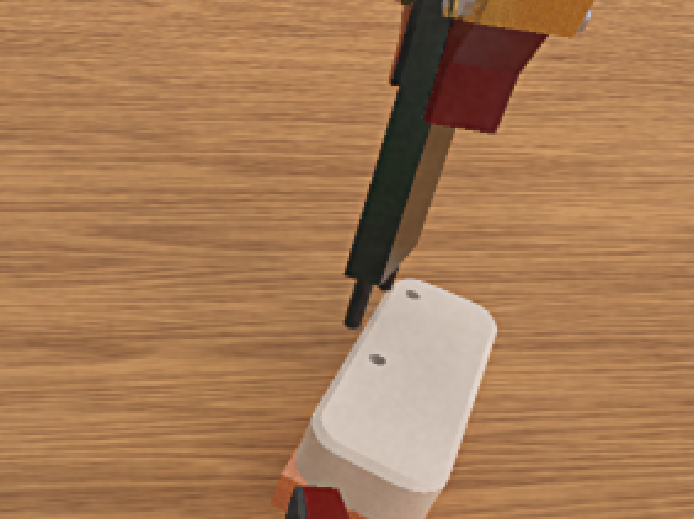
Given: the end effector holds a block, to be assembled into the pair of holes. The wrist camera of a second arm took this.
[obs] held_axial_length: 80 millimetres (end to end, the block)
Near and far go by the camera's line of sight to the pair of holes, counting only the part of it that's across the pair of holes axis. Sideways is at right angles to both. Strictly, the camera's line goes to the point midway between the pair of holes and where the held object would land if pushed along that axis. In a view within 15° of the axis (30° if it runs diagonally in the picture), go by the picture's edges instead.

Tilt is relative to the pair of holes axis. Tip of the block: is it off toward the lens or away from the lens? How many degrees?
Toward the lens, 13.7°
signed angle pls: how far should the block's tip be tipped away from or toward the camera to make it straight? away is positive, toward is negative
+13.7°
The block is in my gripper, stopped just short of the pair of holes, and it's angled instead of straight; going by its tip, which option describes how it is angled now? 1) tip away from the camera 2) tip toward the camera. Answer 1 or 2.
2
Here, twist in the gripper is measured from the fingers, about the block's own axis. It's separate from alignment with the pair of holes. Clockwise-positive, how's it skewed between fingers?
+20.5°
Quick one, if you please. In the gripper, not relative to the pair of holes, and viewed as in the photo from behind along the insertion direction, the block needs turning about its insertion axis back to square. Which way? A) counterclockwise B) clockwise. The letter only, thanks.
A
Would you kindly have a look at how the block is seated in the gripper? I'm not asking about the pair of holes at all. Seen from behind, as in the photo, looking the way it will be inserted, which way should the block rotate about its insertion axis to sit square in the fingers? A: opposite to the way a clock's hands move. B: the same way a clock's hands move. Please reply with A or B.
A
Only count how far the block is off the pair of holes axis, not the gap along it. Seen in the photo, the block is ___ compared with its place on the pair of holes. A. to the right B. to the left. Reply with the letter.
B
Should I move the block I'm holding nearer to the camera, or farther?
I should move it farther.
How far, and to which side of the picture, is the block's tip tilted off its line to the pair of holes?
5.8° to the right
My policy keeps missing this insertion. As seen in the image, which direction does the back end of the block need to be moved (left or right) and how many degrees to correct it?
Right, 5.8 degrees
